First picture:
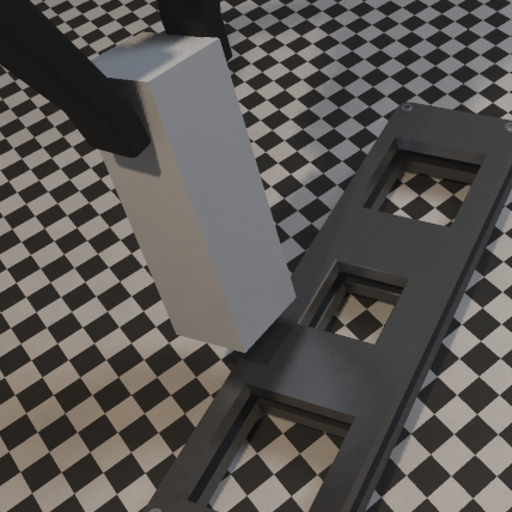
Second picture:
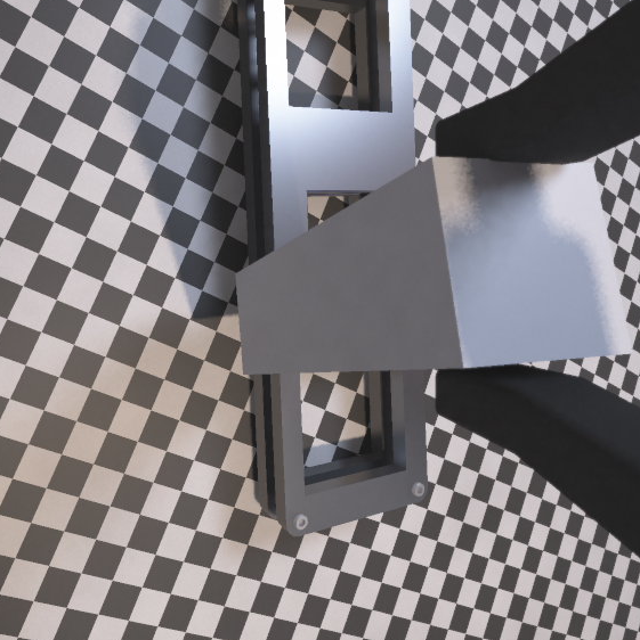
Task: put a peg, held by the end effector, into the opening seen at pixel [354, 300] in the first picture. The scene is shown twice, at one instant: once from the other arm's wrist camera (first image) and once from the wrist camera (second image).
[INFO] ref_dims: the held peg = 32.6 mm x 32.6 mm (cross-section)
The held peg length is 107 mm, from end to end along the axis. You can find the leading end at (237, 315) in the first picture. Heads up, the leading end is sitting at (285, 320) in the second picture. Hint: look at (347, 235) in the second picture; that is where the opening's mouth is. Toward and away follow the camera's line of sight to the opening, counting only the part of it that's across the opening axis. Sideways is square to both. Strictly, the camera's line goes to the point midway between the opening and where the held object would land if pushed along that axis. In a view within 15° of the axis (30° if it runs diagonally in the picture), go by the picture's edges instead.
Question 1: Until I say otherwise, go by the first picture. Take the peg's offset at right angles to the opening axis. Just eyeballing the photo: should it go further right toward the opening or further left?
It should go further right.
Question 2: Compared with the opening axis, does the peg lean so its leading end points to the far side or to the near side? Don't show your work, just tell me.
near side
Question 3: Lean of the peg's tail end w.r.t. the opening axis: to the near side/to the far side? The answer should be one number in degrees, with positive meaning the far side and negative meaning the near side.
13
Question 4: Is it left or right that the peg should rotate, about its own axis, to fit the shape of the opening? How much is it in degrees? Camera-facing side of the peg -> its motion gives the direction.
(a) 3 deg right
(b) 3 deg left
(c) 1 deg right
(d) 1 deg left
a
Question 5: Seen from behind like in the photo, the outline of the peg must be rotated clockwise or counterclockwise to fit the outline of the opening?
counterclockwise
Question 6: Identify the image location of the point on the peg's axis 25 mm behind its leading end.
(219, 263)
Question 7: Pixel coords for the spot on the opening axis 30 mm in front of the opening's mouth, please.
(339, 252)
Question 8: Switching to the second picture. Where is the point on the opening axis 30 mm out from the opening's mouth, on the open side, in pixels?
(401, 233)
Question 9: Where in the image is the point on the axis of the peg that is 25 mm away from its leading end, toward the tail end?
(317, 312)
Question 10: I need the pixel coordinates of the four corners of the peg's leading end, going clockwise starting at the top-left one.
(235, 273), (325, 271), (335, 367), (243, 374)
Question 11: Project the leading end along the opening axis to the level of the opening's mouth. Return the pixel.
(269, 317)
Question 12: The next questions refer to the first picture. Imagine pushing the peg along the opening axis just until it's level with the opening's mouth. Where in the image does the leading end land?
(246, 333)
